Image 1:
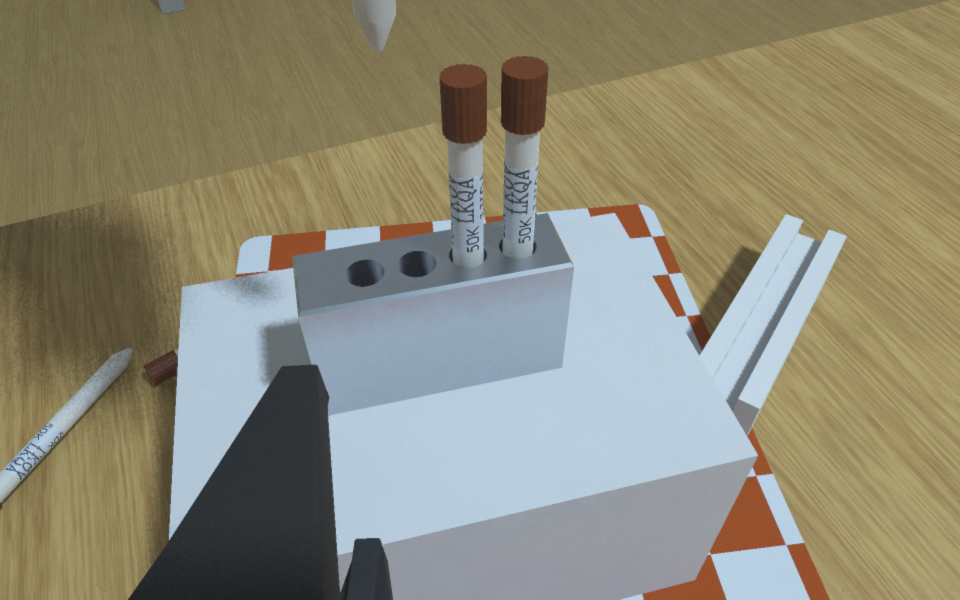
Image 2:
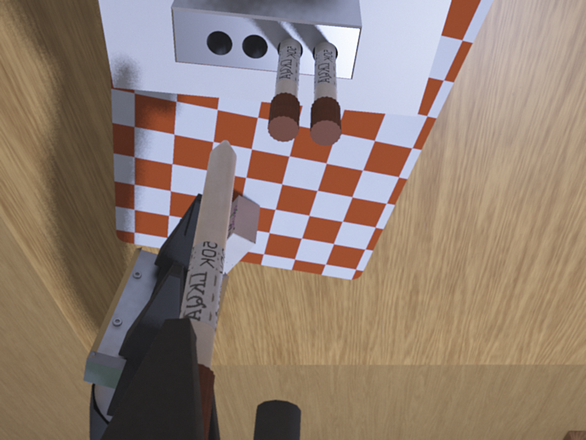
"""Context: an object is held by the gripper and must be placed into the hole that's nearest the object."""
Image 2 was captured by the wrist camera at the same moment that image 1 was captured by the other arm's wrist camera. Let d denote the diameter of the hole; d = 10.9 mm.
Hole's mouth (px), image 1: (417, 263)
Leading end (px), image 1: (378, 49)
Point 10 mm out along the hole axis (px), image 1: (414, 237)
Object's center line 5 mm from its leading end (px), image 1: (376, 26)
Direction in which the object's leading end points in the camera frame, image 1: [-0.02, 0.72, 0.70]
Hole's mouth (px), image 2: (254, 46)
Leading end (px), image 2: (225, 142)
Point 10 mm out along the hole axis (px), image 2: (252, 58)
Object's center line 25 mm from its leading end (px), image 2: (218, 191)
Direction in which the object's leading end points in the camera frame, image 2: [0.00, -0.69, 0.72]
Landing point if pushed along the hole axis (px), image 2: (245, 47)
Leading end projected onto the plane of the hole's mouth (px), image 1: (403, 268)

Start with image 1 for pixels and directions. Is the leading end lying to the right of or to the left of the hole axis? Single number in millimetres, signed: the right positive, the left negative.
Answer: -4

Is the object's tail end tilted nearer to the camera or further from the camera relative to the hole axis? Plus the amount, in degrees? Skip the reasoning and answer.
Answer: 2° further

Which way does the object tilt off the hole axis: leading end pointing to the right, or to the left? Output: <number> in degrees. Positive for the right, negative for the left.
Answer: -2

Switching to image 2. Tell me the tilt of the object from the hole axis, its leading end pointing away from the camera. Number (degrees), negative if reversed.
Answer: 2
